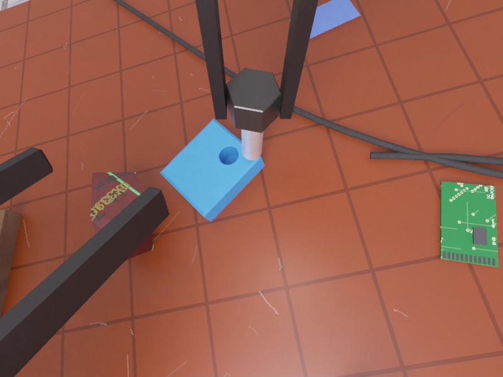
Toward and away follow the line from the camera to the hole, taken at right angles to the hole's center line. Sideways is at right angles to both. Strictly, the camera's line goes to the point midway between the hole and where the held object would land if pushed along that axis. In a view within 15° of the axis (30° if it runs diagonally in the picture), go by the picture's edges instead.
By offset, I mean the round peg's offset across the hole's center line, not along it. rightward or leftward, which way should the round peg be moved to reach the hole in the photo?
leftward

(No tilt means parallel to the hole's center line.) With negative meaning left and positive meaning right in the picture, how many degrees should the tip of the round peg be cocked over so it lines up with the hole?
12°

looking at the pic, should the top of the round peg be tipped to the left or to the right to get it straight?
left

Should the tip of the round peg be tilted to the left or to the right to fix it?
The tip should be tilted to the right.

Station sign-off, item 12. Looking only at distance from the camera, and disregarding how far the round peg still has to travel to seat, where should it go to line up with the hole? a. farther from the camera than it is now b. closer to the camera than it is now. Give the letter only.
a

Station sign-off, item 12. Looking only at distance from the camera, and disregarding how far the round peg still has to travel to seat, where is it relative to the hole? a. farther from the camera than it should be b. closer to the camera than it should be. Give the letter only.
b
